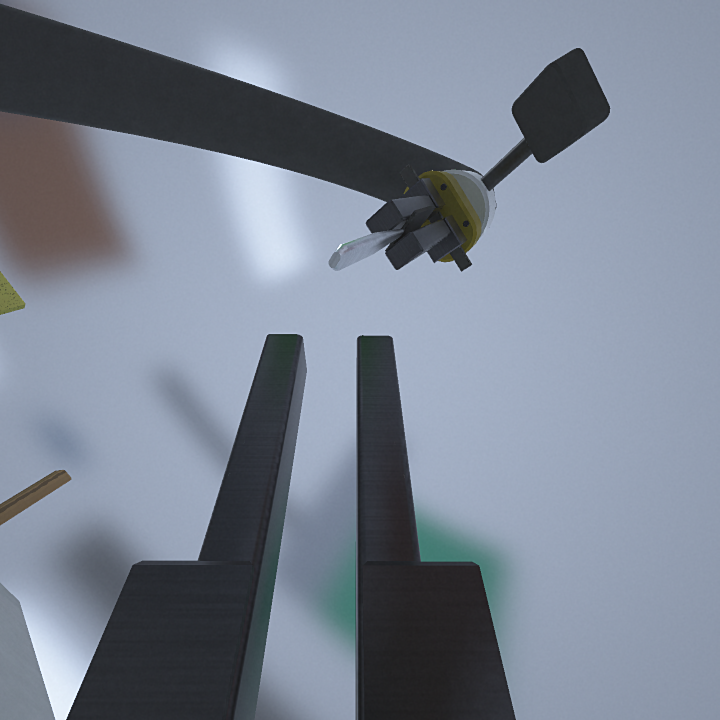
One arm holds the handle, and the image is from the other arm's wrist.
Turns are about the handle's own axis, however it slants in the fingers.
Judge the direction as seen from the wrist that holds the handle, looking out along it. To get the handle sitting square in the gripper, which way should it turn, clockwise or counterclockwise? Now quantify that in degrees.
14 deg counterclockwise

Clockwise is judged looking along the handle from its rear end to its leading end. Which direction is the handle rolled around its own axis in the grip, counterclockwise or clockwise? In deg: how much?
14 deg clockwise
